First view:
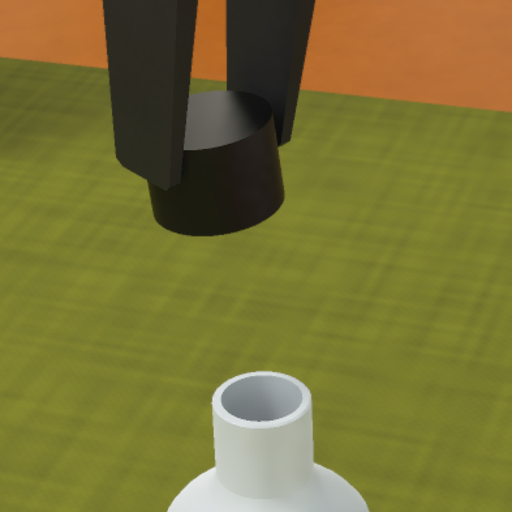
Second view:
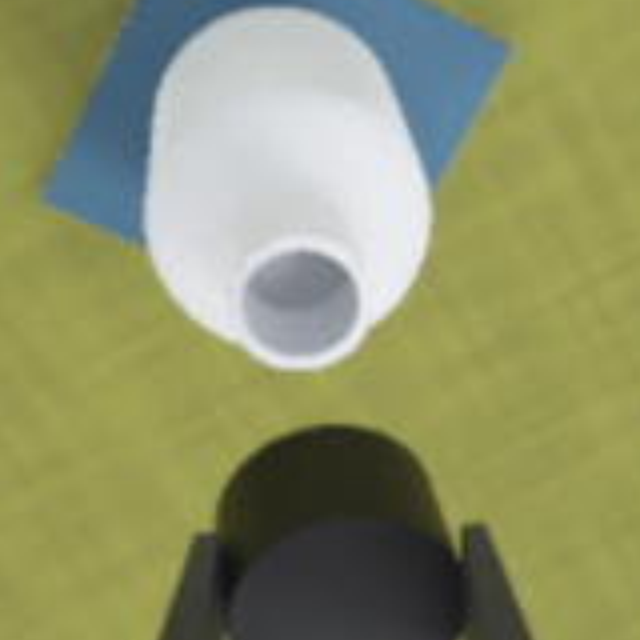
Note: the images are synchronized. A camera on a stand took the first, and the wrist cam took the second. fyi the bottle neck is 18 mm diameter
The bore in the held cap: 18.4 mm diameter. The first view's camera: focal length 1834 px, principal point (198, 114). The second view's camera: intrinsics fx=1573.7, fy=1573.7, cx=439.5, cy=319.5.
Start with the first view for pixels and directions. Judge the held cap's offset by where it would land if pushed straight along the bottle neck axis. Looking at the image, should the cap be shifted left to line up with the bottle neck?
No
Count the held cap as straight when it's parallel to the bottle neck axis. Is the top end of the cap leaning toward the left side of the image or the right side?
Left side
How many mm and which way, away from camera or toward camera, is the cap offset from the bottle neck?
5.9 mm away from the camera.
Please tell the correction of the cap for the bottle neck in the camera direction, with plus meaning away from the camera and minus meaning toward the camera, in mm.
-5.9 mm
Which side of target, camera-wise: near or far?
Far.
